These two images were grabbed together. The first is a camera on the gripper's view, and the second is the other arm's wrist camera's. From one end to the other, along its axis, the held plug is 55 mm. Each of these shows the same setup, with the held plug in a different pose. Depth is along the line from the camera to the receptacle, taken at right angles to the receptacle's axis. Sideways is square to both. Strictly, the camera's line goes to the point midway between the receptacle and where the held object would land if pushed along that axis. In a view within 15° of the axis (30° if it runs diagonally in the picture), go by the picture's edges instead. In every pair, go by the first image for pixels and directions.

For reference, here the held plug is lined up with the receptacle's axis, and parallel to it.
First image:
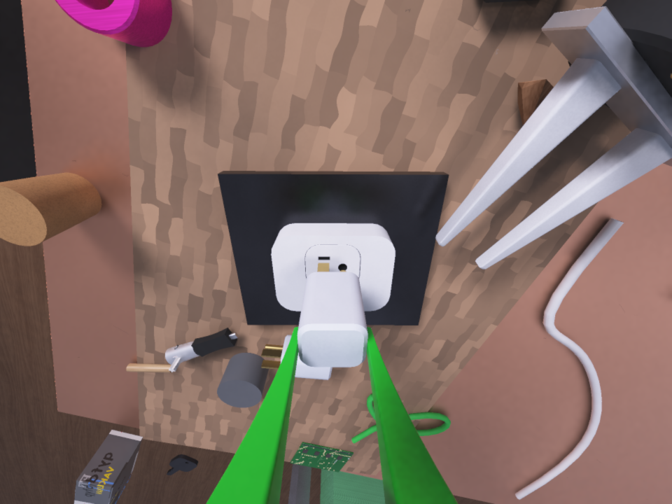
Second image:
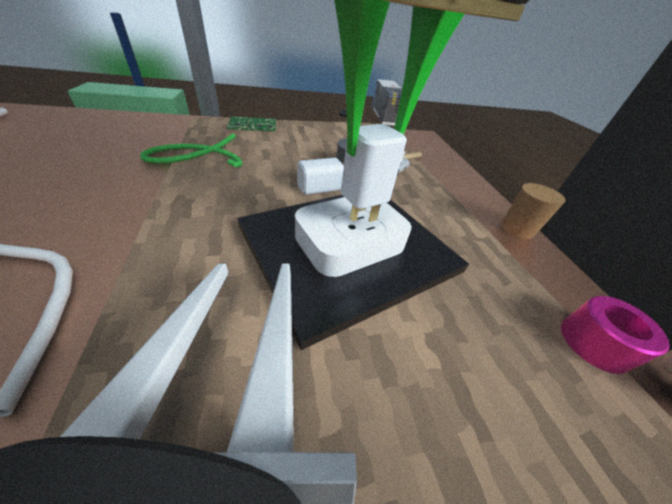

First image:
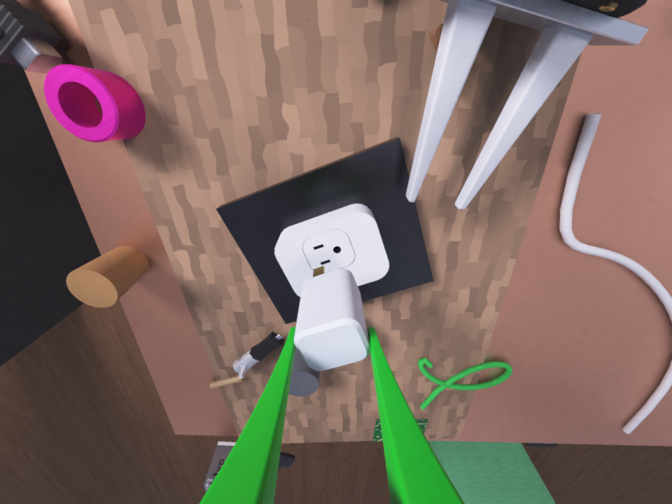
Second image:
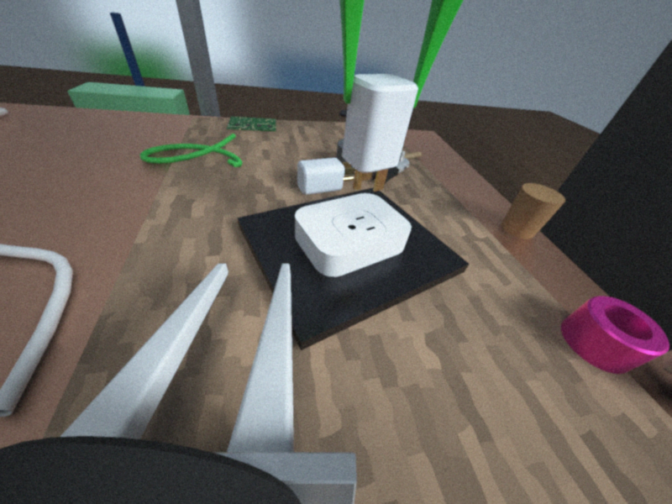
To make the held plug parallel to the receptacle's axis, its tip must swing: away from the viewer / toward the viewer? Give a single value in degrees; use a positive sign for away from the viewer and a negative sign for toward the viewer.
-1

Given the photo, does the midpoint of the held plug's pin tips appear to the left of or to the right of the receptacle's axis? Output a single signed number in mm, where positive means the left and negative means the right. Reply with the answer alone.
-1.9

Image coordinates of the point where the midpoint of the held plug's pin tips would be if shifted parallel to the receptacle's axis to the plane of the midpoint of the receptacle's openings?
(331, 250)

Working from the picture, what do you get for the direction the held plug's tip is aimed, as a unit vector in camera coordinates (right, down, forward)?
[-0.02, -0.45, 0.89]

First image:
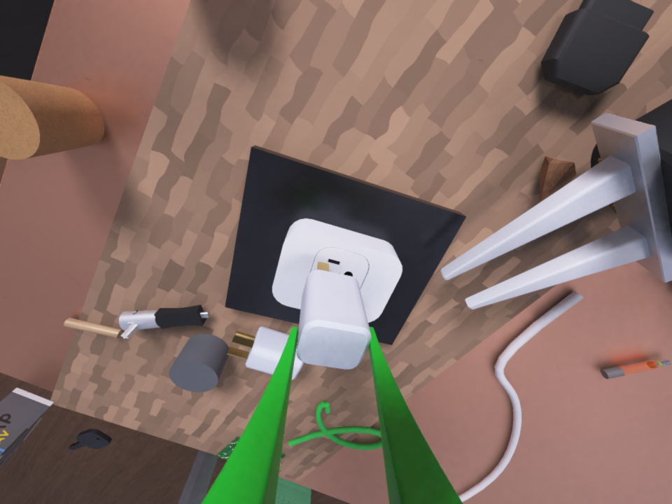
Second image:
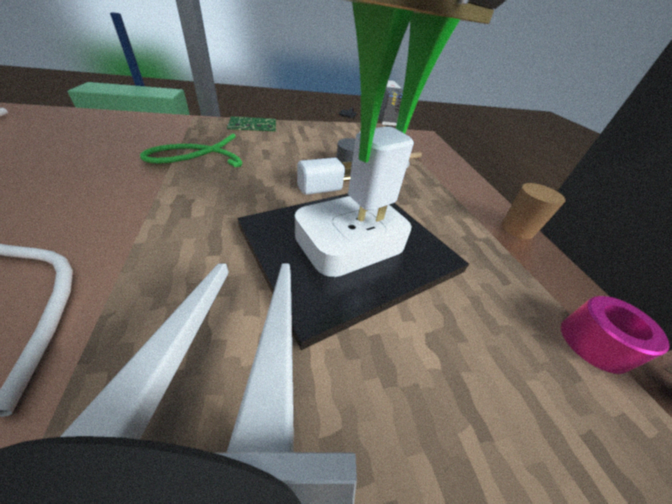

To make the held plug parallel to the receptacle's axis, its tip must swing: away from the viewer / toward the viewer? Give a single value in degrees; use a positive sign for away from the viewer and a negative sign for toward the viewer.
-1

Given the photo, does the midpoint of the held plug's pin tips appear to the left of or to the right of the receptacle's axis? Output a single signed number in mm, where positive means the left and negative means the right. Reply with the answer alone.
5.9

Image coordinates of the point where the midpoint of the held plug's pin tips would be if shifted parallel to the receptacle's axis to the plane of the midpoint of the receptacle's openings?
(328, 270)

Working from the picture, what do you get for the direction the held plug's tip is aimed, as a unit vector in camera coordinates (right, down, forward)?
[-0.05, -0.44, 0.89]

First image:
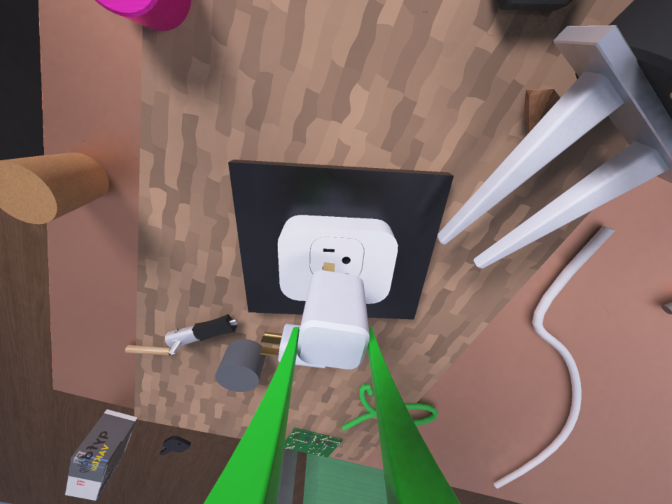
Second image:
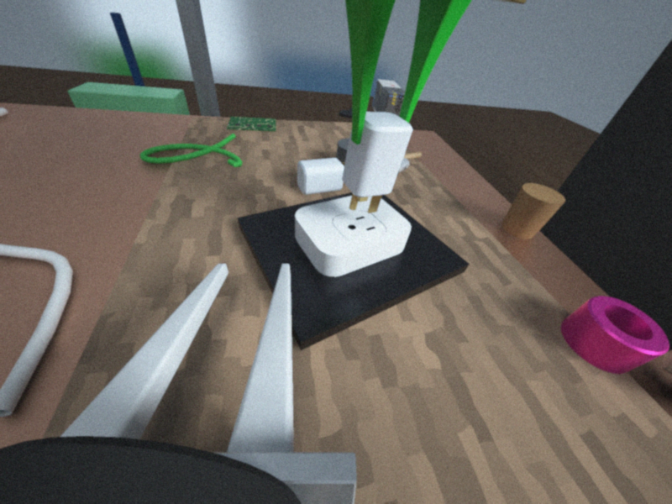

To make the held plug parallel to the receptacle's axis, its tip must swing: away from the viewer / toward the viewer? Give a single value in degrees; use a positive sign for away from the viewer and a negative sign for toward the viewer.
-3

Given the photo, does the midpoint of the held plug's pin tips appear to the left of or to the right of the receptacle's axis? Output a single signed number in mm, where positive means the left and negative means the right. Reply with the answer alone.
0.2

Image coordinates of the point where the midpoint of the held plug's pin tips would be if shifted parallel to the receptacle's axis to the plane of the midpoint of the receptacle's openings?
(336, 262)

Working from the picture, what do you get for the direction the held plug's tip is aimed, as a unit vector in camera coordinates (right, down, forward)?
[0.04, -0.44, 0.90]

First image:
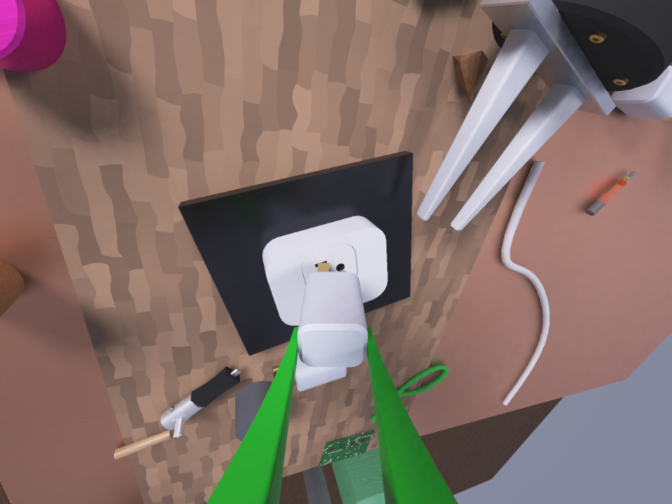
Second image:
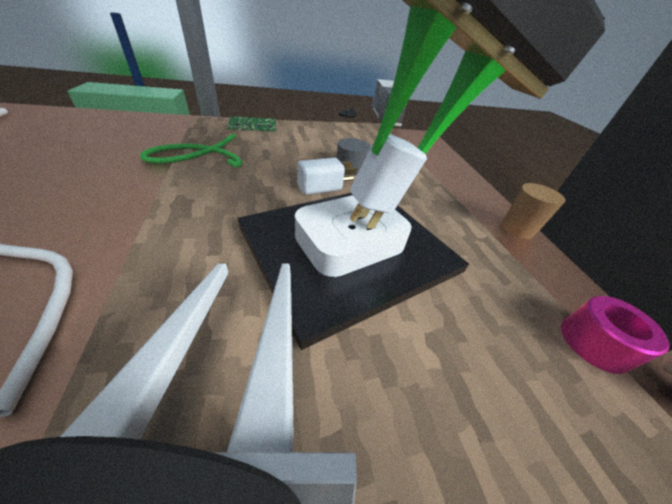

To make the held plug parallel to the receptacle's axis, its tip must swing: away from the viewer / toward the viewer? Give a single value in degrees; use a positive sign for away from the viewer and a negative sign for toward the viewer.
-10

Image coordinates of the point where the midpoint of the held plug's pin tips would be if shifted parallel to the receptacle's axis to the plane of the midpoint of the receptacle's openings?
(331, 270)

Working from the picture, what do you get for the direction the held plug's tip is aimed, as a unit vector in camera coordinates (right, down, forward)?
[0.00, -0.46, 0.89]

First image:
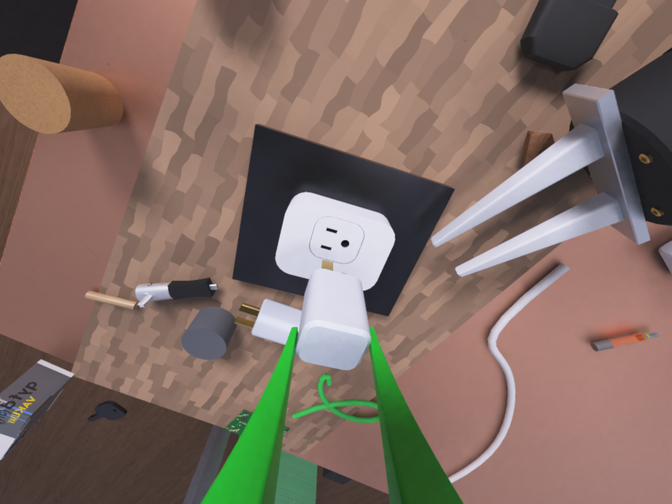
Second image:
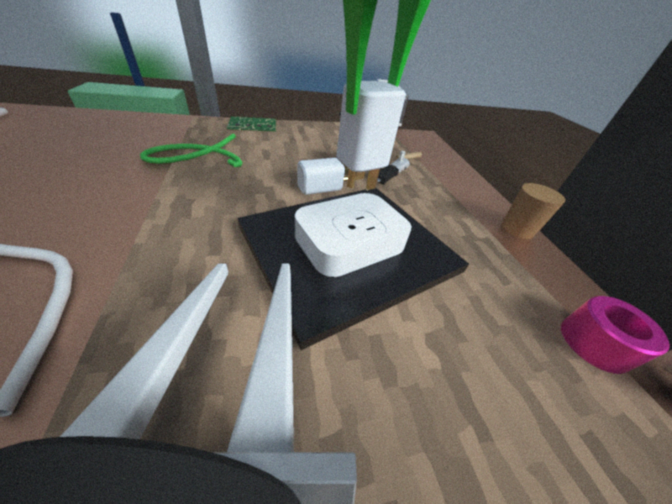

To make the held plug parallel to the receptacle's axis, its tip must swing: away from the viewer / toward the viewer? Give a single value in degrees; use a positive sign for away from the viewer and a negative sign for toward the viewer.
0

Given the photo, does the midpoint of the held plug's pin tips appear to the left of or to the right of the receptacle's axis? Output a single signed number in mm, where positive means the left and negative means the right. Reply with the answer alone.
2.3

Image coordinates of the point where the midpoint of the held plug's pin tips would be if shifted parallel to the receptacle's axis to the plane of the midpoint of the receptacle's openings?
(333, 252)

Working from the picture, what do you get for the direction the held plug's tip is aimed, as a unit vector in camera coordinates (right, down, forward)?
[0.00, -0.46, 0.89]
